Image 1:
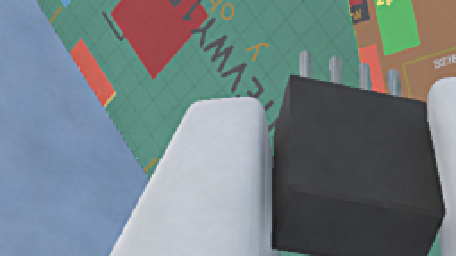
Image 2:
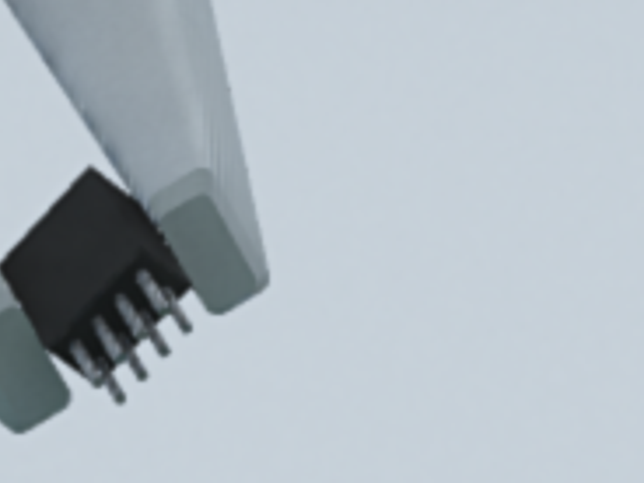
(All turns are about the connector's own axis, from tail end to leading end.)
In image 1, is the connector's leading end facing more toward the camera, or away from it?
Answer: away

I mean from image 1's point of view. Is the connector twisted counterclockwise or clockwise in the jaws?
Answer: clockwise
